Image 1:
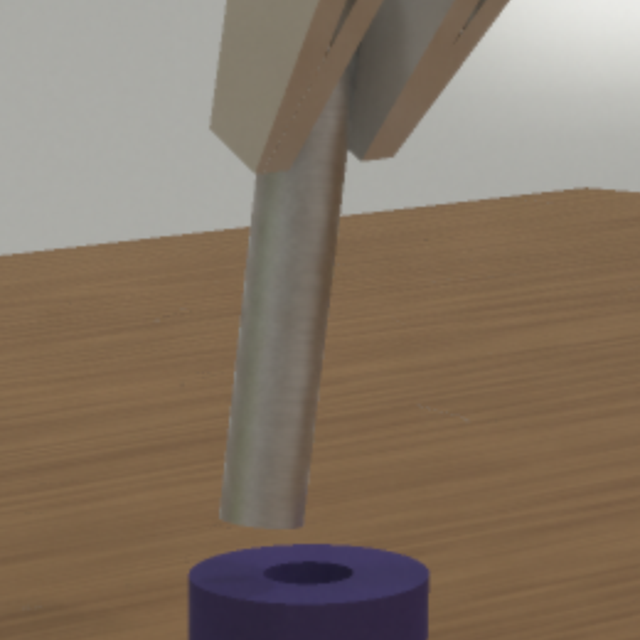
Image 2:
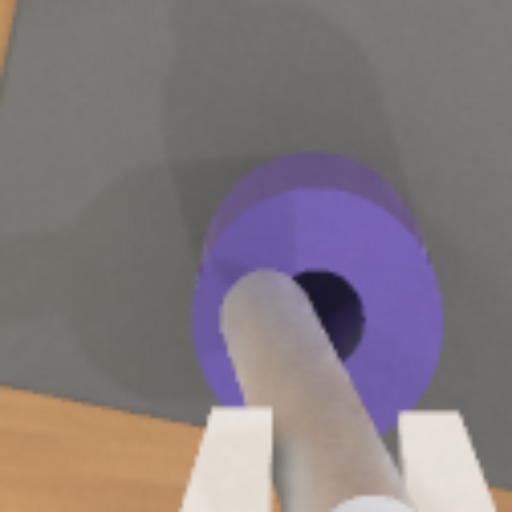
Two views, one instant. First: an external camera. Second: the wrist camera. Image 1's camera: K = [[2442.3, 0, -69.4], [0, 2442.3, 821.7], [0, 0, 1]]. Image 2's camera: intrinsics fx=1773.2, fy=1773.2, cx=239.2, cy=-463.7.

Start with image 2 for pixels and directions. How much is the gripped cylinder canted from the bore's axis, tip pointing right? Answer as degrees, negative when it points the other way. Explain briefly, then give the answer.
Tip at [265, 317]
30 mm back along its center line: [325, 457]
If it were straight, that would be at [261, 448]
The difference has a component of 63.4 px right
At about 16.26 px/mm, that's 63.4 / 16.26 = 3.9 mm
Its tail end leans asin(3.9 / 30) = 7° that way, so its tip points left
=> -7

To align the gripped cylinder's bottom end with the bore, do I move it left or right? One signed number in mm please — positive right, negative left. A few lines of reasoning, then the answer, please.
Tip at [265, 317], bore at [317, 319]
Gap along the axis ≈ 4.9 mm
Pushed straight in, it lands at [266, 301]
Its miss has a component of 51.4 px left
Scale that way ≈ 12.38 px/mm
Offset = 51.4 / 12.38 = 4.2 mm
=> 4.2

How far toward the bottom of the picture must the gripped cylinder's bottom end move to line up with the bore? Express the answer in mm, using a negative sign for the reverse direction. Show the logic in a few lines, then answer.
Tip at [265, 317], bore at [317, 319]
Gap along the axis ≈ 4.9 mm
Pushed straight in, it lands at [266, 301]
Its miss has a component of 17.8 px toward the top of the picture
Scale that way ≈ 13.09 px/mm
Offset = 17.8 / 13.09 = 1.4 mm
=> 1.4
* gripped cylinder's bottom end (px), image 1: [261, 521]
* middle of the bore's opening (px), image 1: [308, 572]
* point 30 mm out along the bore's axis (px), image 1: [311, 211]
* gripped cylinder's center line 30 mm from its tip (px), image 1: [303, 151]
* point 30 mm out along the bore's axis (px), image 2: [327, 445]
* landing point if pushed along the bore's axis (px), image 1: [260, 578]

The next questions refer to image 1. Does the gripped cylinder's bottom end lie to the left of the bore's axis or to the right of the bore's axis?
left

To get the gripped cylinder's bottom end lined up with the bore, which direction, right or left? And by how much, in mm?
right, 4.0 mm
